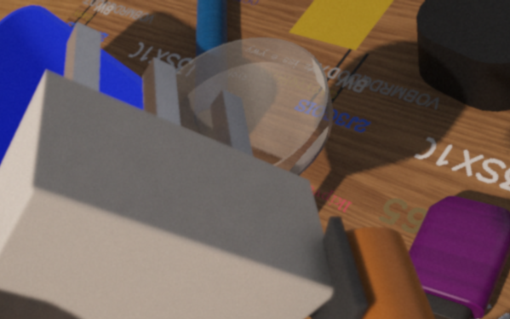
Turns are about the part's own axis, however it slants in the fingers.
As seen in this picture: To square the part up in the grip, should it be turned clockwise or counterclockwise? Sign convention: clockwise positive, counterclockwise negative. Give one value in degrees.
-26.6
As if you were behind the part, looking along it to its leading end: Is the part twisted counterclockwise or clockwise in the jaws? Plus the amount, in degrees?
Clockwise, 26.6 degrees
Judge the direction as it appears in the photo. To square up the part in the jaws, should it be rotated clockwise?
No
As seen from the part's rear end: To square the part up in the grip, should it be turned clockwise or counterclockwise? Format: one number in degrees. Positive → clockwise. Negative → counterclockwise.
-26.6
